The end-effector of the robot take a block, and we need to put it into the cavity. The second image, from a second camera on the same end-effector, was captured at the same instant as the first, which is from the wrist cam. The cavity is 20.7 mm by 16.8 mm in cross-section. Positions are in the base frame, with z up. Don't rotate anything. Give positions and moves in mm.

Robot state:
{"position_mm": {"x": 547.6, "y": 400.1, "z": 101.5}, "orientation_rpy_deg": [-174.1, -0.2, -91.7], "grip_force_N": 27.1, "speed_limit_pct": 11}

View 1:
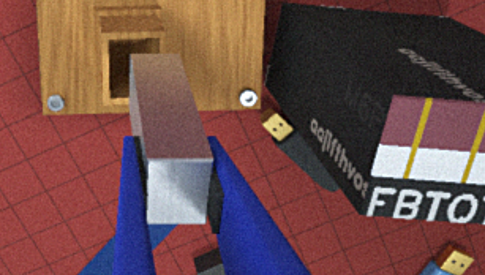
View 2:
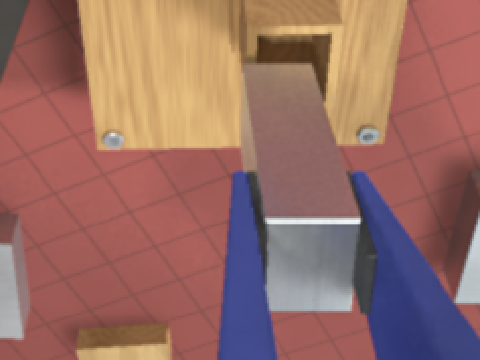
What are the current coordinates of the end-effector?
{"x": 547.6, "y": 400.1, "z": 101.5}
